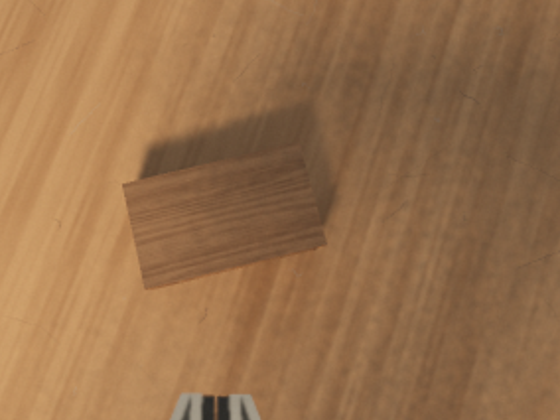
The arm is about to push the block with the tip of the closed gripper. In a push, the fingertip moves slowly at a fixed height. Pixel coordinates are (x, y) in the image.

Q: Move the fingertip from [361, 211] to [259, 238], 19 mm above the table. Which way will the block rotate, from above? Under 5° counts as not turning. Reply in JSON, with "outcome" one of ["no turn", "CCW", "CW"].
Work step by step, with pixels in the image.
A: In the image, it goes mostly left.
The center of mass is at [223, 218].
The push's line passes below the center of mass.
Pushing left, below the center of mass, turns it clockwise.
Answer: {"outcome": "CW"}
